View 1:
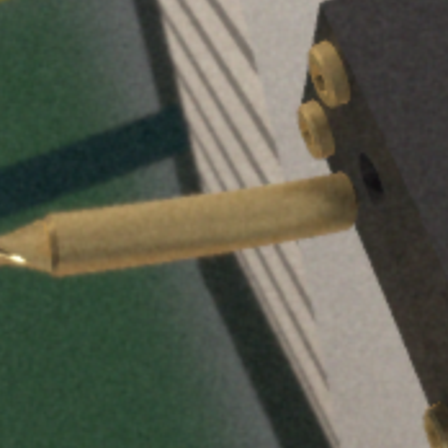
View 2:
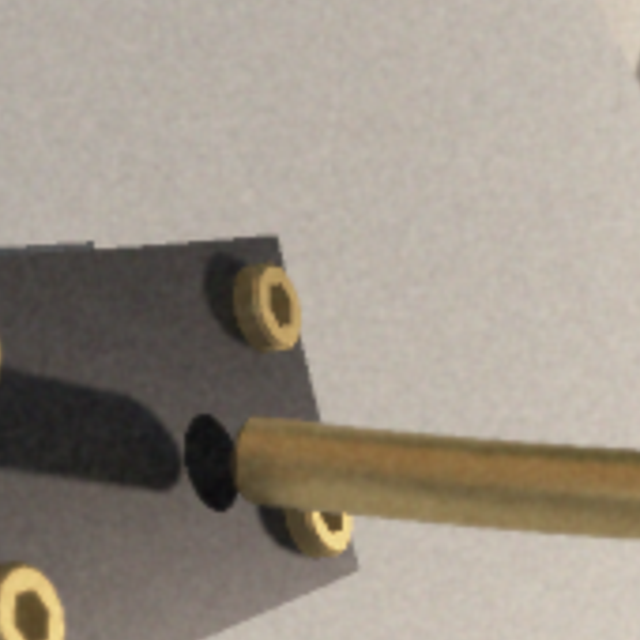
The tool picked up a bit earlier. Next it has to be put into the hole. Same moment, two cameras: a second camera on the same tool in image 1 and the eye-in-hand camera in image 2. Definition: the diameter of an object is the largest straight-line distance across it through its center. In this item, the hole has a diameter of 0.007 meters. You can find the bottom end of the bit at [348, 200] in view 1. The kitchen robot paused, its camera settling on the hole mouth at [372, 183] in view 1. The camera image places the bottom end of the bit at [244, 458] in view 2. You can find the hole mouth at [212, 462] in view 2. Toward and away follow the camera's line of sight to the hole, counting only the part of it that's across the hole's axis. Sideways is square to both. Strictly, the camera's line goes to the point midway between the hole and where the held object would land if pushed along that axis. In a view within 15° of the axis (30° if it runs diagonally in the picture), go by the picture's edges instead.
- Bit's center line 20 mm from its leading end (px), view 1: [164, 230]
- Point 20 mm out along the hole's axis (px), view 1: [192, 258]
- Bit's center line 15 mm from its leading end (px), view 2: [456, 481]
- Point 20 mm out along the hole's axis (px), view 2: [466, 418]
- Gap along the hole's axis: 3 mm
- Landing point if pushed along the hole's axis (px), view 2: [207, 464]
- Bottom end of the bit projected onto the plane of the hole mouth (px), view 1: [375, 189]
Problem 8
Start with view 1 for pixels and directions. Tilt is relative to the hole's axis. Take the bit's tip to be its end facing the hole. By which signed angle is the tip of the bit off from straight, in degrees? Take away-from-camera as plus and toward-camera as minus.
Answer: +13.3°
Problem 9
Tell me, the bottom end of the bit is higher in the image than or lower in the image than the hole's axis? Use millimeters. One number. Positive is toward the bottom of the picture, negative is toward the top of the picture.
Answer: 1
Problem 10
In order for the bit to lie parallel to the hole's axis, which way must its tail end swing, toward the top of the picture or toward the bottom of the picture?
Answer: Down
